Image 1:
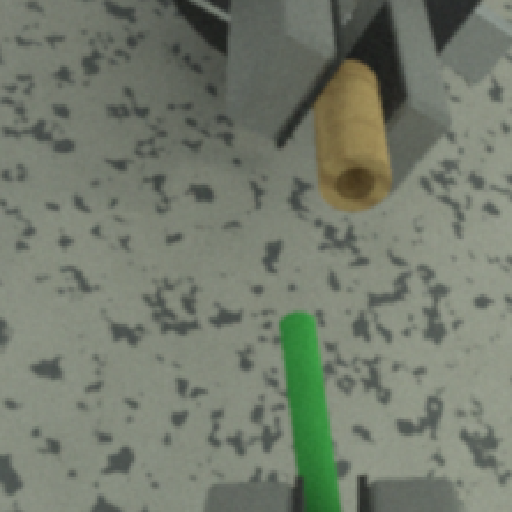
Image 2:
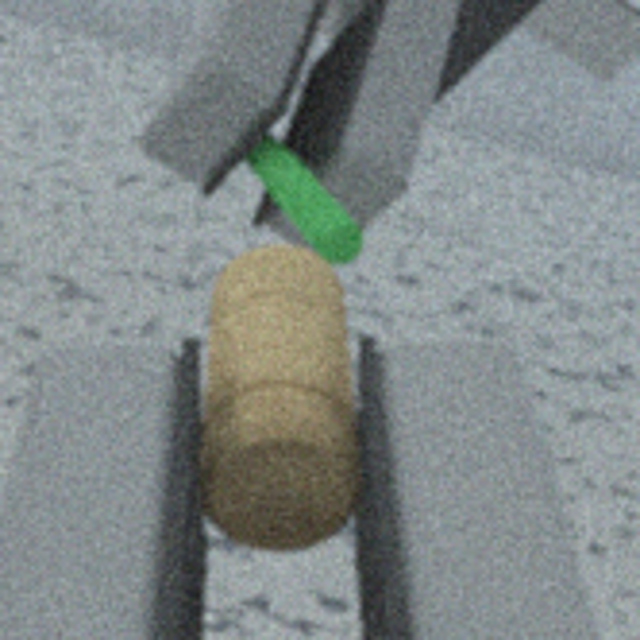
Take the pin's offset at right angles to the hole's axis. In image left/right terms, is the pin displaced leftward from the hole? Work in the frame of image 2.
No

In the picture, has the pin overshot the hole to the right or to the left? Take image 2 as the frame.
It has overshot to the right.

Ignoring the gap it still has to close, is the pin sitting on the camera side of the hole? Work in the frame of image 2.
No

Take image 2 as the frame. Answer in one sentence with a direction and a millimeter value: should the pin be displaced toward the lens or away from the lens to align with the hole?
It should be displaced 7.7 mm toward the lens.

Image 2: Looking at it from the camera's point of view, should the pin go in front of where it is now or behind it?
front

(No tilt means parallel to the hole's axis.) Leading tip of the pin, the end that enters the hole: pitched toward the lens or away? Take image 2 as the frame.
Toward the lens

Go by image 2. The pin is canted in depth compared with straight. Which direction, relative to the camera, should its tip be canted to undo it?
Away from the camera

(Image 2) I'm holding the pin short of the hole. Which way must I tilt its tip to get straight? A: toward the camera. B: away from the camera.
B

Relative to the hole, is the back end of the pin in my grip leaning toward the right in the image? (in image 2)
No

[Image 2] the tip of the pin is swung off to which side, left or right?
right

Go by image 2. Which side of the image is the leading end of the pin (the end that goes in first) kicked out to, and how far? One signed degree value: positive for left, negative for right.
-12°
